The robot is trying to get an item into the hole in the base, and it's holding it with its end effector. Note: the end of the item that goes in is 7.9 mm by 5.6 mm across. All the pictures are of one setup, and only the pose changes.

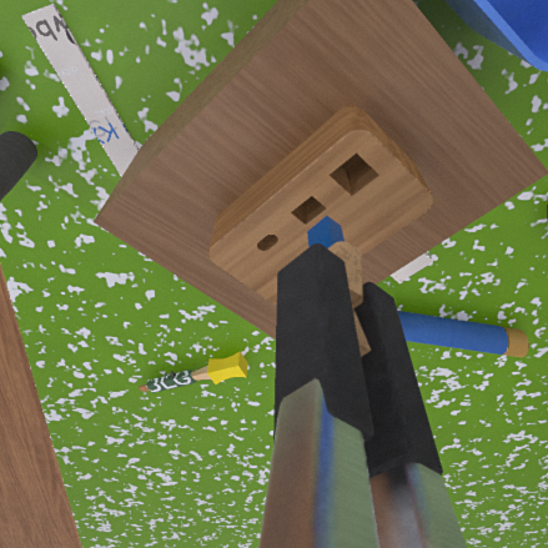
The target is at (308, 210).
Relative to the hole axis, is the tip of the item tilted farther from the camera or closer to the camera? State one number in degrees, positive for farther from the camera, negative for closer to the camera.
-2
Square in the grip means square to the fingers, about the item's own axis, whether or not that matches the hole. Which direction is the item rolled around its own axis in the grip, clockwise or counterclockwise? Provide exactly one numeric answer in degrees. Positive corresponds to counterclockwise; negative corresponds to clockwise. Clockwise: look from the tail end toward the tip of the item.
1
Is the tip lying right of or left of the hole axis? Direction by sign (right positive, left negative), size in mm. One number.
3.9
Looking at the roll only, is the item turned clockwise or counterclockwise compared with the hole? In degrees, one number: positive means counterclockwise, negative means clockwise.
3
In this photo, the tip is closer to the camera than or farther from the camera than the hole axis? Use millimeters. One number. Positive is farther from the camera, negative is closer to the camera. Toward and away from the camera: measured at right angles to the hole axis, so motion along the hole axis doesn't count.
-1.5
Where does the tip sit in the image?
(323, 227)

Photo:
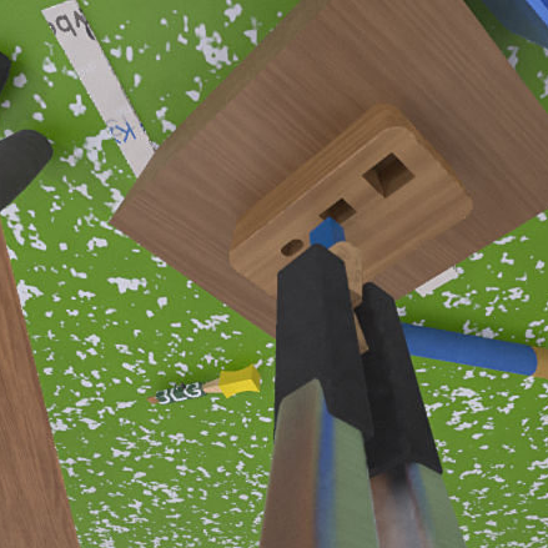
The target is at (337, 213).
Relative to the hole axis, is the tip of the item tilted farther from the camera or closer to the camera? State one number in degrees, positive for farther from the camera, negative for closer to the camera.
-2
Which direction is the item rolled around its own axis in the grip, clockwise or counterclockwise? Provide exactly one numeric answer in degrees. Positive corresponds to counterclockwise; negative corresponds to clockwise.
0
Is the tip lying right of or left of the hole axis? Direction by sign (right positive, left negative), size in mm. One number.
-3.8
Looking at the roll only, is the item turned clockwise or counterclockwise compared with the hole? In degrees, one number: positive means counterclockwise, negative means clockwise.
2
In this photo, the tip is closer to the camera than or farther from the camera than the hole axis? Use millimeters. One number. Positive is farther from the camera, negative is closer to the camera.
2.5
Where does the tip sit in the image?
(326, 229)

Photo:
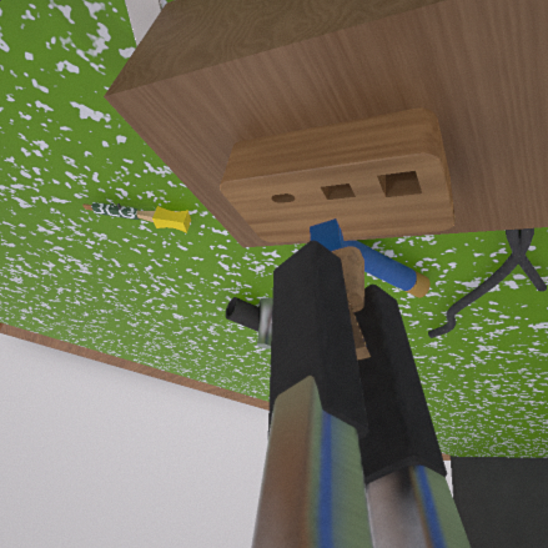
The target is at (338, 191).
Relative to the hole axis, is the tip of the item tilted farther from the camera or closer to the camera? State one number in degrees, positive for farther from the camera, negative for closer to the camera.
20
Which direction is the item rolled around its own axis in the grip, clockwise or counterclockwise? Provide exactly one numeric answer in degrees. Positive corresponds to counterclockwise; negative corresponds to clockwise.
-25
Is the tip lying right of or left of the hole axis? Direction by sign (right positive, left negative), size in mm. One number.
-2.3
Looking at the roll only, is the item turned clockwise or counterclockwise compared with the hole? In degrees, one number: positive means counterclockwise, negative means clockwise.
0
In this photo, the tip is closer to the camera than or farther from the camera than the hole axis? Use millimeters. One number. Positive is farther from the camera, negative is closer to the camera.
1.3
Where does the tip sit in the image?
(325, 229)

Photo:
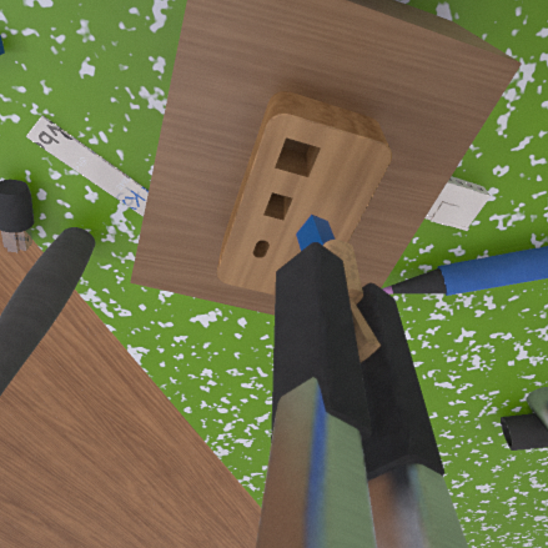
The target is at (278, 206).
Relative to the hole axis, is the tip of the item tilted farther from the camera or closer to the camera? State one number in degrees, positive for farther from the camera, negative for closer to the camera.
-4
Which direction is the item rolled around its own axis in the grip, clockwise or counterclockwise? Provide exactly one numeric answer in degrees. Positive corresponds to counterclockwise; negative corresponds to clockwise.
10
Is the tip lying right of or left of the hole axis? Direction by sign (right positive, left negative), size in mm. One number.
9.7
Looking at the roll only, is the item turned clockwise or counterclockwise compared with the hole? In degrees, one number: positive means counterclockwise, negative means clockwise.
-15
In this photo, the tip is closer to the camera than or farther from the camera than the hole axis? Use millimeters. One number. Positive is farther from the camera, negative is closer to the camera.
-1.9
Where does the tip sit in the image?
(311, 226)

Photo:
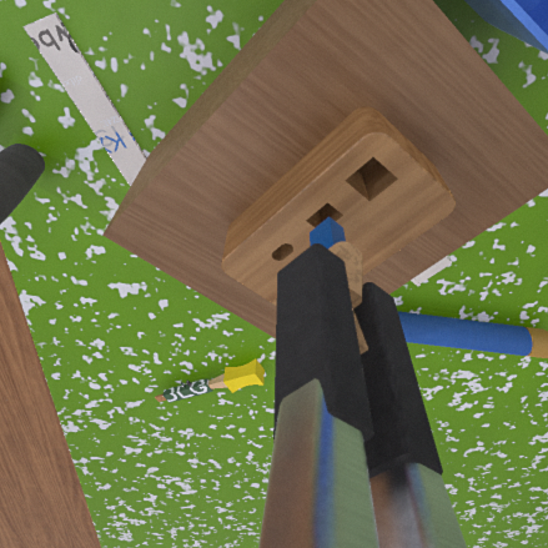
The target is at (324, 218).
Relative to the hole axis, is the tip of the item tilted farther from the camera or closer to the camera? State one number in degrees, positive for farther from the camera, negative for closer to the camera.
0
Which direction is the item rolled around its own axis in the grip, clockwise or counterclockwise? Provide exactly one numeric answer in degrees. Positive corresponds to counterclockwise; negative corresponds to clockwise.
0
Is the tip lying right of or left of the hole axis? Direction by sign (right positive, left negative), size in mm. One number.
0.0
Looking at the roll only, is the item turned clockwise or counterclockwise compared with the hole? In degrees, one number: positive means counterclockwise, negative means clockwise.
0
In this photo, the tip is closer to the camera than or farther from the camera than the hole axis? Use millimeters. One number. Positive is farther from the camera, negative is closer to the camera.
0.0
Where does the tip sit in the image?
(326, 229)

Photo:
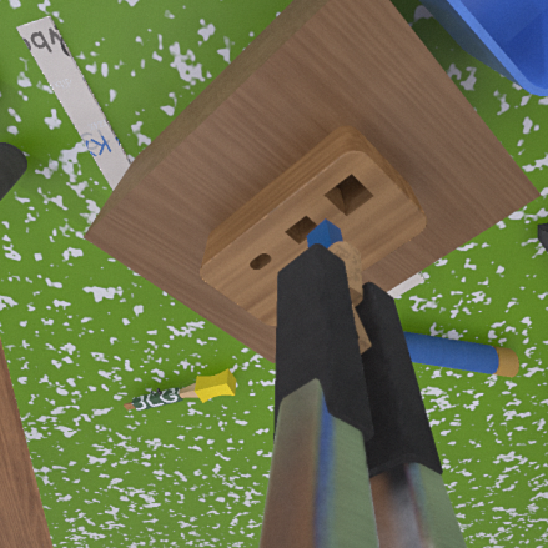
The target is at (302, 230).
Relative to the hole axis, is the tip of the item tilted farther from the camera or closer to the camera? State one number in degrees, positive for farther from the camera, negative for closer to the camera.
0
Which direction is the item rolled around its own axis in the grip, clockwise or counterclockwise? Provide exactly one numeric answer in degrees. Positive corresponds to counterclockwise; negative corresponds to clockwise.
2
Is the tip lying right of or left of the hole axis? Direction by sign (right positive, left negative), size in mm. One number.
5.9
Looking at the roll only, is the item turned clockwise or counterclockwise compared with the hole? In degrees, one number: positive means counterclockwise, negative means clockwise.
6
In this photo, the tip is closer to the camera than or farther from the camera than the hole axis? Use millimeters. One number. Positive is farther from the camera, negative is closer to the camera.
-4.5
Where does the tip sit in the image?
(323, 231)

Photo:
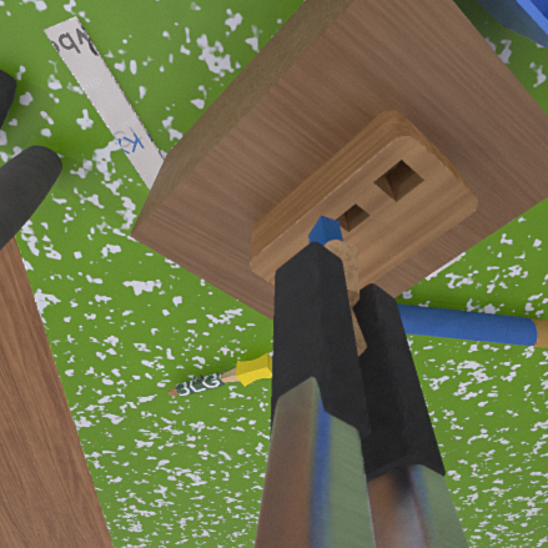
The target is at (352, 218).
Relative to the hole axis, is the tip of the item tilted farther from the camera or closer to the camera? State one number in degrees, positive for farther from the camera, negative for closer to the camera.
-1
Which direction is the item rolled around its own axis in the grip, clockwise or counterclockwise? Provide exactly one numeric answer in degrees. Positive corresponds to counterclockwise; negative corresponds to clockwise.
18
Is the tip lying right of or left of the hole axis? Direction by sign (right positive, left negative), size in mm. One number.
-8.7
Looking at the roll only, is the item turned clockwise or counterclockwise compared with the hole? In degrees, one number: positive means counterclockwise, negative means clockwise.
18
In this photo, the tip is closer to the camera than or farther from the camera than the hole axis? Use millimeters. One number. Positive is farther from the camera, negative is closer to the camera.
-5.5
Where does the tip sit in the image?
(323, 227)

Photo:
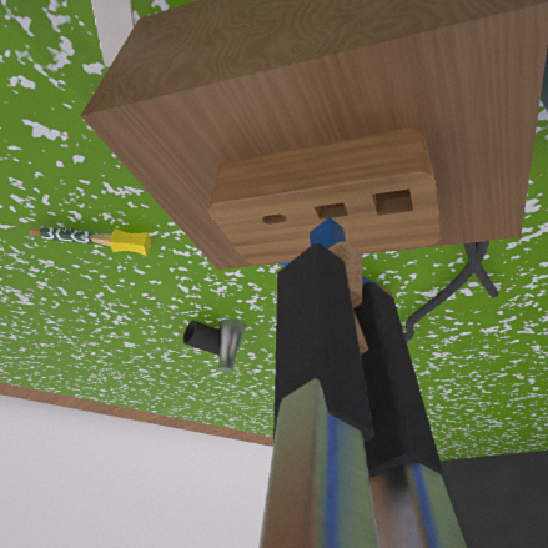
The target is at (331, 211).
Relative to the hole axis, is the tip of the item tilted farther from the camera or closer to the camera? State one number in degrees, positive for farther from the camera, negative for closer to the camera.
17
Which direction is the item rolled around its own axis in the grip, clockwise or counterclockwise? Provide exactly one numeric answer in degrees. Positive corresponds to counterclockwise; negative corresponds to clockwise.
0
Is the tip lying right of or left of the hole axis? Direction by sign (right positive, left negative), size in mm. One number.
-1.5
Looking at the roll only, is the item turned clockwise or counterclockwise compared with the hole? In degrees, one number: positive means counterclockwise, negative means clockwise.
29
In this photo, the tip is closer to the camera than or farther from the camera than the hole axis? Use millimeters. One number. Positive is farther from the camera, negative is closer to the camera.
-2.5
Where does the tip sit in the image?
(326, 229)
